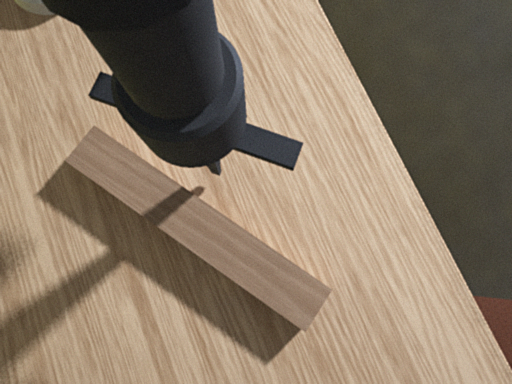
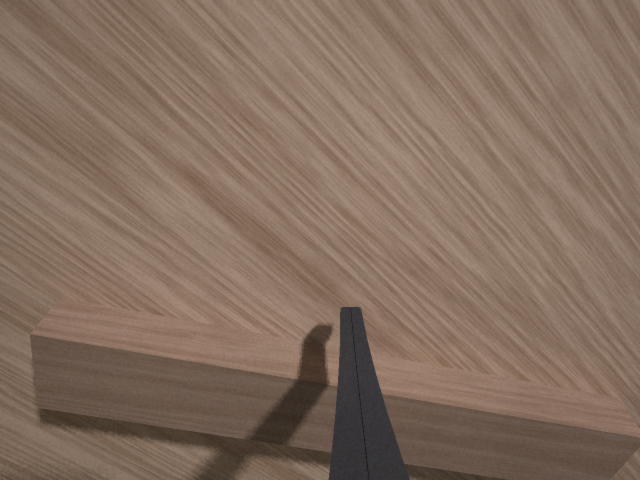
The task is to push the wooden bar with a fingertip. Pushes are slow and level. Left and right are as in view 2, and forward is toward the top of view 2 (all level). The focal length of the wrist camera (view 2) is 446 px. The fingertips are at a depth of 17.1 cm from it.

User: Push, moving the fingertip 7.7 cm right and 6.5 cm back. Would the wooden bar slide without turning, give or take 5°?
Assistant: No

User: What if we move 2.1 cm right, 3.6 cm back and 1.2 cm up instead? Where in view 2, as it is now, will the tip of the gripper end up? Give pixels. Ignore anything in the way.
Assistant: (400, 401)
